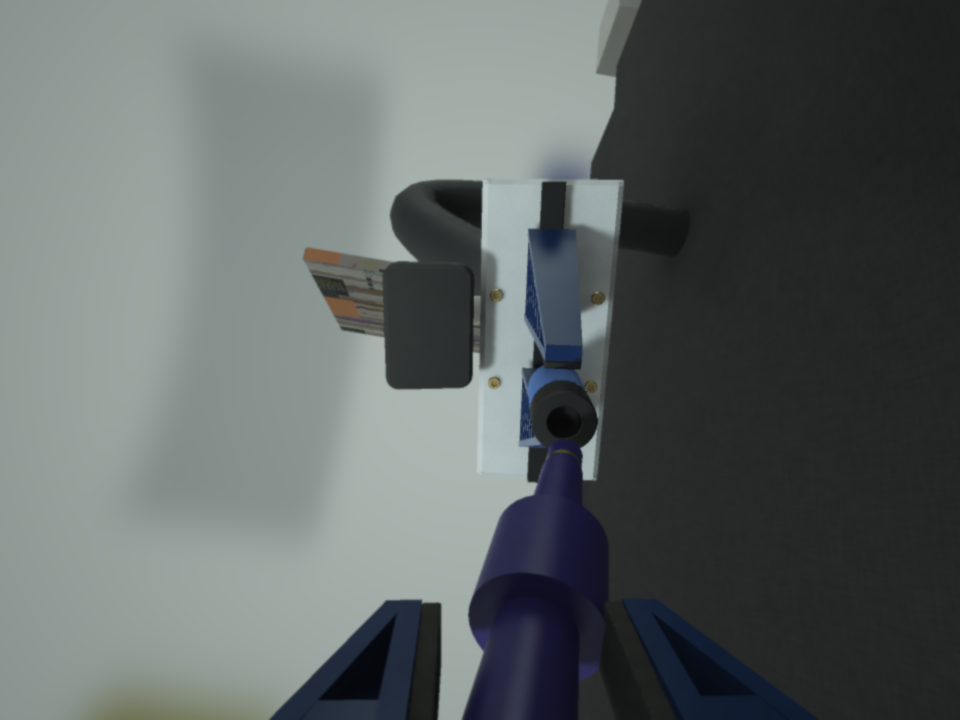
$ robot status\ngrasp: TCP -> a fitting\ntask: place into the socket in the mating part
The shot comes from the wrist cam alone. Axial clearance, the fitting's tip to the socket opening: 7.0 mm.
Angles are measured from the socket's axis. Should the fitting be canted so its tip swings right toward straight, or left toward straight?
Left

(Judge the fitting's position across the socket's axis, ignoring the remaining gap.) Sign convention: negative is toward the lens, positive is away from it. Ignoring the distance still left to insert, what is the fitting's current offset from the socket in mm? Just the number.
3.4

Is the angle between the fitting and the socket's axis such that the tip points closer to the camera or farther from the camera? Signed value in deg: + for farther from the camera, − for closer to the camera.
-1
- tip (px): x=565, y=454
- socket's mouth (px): x=564, y=422
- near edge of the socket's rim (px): x=560, y=407
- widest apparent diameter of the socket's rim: 35 px
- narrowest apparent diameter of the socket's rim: 32 px
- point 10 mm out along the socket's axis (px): x=570, y=443
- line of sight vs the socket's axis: 23°
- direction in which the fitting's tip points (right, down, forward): [0.25, -0.31, 0.92]
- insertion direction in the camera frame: [0.07, -0.25, 0.97]
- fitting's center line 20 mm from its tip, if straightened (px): x=579, y=512
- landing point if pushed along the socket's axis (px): x=561, y=439
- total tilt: 11°
